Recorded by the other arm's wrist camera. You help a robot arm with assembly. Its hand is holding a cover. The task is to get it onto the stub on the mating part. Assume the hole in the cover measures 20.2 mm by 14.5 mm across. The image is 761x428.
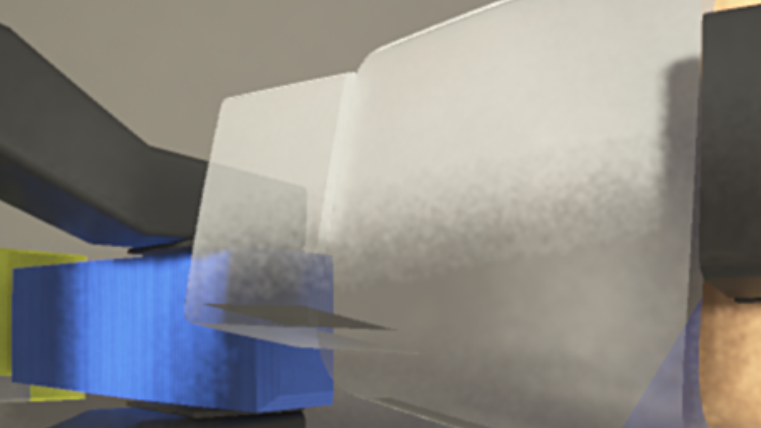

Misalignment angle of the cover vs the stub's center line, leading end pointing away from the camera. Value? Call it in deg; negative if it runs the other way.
1
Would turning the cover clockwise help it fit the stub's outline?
No.
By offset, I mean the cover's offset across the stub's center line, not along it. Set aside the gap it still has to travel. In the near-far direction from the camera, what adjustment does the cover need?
Move it farther from the camera.
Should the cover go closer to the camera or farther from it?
Farther
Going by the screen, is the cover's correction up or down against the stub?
The correction is down on the screen.
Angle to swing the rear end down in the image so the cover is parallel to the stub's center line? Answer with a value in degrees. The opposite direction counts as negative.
-1
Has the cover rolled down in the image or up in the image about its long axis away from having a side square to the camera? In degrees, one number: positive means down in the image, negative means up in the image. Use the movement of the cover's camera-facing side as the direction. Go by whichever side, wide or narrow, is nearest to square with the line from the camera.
-17
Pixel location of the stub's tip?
x=307, y=329
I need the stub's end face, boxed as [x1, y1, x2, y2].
[279, 263, 333, 395]
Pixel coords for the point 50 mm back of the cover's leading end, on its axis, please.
x=695, y=205
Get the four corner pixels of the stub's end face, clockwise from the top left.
x=280, y=263, x=333, y=268, x=333, y=391, x=279, y=395
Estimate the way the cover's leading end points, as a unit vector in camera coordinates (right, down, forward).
[-0.90, 0.00, 0.44]
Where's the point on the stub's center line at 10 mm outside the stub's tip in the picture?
x=369, y=330
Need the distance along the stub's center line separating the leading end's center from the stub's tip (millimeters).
1.8 mm
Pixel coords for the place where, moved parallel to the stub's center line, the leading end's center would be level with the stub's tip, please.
x=251, y=228
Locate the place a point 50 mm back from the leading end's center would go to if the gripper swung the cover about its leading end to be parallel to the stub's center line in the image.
x=696, y=189
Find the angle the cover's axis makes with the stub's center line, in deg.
2 deg
